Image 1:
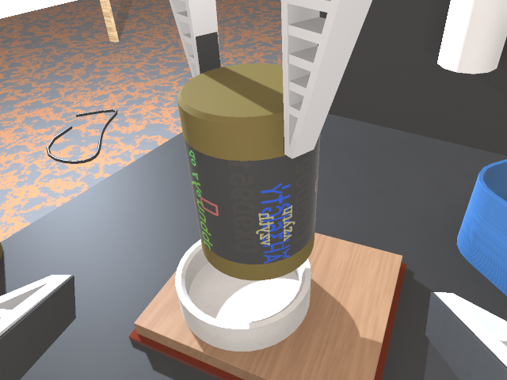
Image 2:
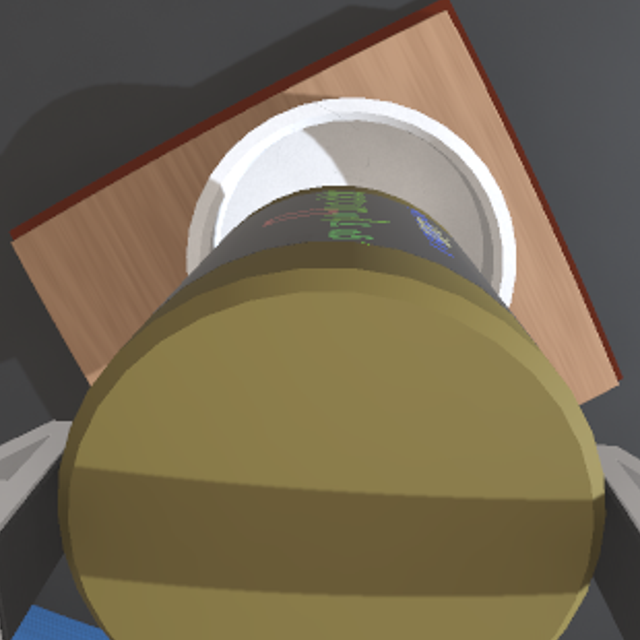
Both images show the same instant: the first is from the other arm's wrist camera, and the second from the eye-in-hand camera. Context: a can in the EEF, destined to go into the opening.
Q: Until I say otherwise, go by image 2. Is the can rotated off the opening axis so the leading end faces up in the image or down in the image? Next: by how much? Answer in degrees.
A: 0°
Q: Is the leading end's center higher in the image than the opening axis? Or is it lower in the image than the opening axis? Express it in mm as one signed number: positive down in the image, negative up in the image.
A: 10
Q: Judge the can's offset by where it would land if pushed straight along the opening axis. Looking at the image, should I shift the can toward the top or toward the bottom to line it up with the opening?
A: Shift it toward the top of the image.
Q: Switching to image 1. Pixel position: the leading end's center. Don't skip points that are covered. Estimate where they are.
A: (257, 240)
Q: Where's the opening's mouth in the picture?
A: (243, 270)
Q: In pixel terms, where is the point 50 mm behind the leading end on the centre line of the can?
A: (253, 167)
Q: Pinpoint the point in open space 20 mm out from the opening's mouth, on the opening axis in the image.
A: (240, 246)
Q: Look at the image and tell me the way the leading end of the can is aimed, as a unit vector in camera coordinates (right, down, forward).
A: [0.05, 0.81, 0.59]
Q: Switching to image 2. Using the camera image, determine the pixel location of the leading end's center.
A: (339, 330)
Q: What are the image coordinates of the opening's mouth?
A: (351, 266)
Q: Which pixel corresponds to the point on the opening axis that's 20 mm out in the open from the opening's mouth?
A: (351, 283)
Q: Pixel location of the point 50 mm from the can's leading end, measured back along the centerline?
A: (335, 413)
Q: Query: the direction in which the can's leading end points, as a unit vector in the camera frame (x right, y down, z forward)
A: [0.01, -0.18, 0.98]
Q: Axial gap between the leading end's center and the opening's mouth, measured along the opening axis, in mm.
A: 21 mm
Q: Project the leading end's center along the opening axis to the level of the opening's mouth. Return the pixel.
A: (340, 307)
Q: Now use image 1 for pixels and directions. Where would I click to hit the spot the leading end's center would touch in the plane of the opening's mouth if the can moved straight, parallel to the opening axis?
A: (259, 264)
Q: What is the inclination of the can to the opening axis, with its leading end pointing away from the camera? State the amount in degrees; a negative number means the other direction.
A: 0
